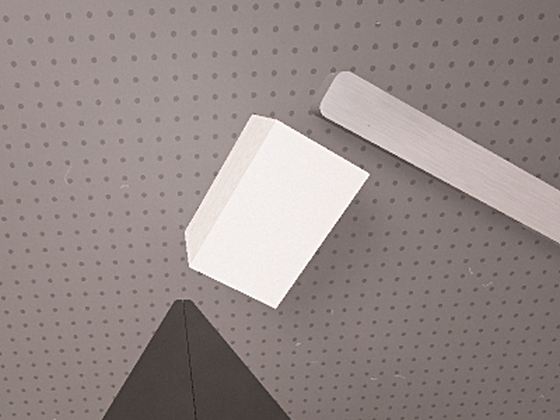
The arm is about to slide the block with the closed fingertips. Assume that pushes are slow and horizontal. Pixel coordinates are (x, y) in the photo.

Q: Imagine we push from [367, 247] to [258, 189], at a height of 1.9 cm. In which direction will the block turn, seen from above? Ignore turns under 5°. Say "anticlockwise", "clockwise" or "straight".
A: anticlockwise
